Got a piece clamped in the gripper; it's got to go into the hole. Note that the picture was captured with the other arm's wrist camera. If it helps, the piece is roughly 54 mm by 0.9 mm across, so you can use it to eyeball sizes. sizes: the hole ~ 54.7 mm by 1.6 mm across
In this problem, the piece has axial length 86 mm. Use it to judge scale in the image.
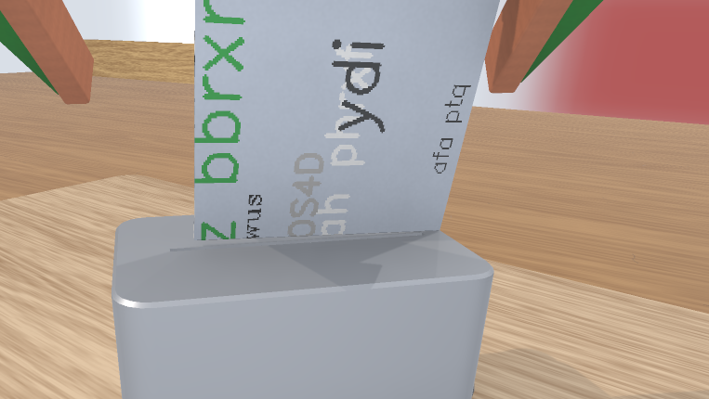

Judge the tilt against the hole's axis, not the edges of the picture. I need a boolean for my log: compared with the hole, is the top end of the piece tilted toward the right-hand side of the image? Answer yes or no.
yes

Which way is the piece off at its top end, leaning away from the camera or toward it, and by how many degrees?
Toward the camera, 9.2°

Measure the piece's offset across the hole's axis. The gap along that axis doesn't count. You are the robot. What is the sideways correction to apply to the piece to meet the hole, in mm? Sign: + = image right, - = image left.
-4 mm

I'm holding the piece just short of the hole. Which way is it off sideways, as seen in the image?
Right.

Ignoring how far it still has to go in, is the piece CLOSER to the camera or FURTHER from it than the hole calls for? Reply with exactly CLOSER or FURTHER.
FURTHER
